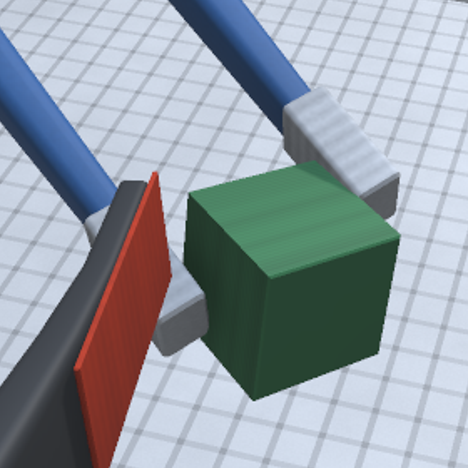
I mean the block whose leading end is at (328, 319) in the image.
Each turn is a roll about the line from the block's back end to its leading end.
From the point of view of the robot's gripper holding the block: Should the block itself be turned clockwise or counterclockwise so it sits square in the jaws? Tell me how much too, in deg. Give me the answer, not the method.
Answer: Clockwise, 20°
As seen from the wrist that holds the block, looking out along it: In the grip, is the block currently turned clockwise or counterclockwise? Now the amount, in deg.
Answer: Counterclockwise, 20°
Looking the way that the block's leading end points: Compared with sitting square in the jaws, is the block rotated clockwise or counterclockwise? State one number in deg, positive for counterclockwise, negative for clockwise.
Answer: 20
